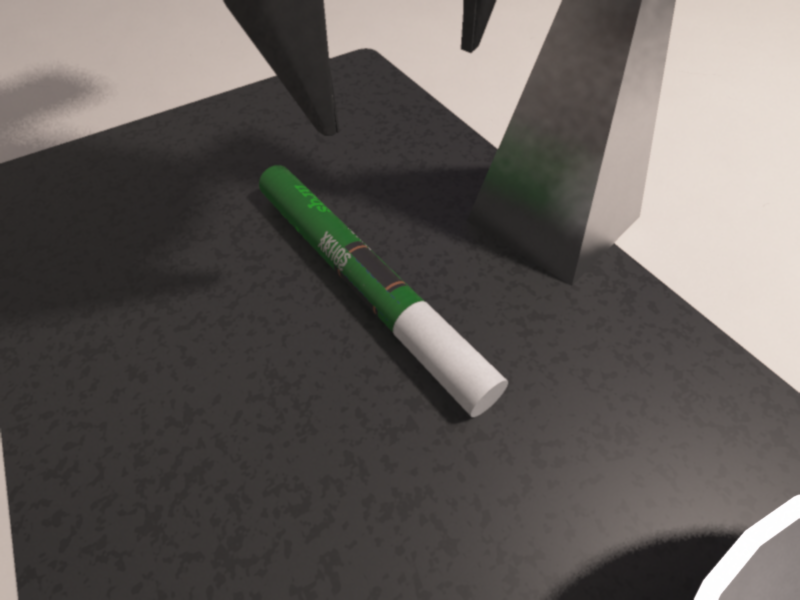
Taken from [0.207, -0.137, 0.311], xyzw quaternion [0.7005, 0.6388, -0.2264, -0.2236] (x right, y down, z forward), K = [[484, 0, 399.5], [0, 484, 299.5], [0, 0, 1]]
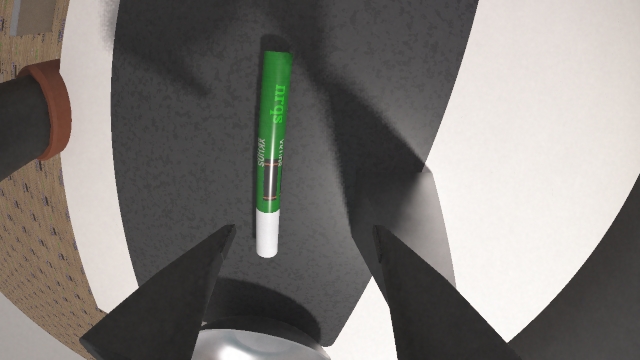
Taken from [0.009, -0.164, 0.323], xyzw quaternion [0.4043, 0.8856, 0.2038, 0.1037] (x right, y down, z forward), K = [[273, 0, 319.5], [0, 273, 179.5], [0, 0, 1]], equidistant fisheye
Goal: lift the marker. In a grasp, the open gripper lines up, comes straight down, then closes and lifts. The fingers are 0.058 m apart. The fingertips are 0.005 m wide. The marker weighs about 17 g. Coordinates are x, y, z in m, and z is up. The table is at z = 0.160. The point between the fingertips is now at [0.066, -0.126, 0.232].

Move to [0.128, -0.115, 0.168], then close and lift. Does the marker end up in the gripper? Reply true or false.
true
